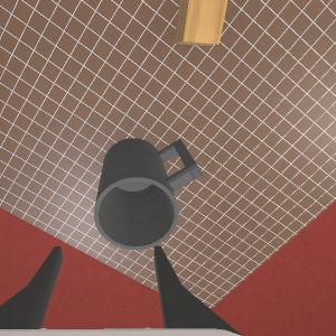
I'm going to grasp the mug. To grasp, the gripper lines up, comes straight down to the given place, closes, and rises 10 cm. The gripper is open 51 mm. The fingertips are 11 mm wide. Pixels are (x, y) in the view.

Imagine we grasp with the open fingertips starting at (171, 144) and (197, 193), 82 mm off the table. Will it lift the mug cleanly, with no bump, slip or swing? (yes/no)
yes
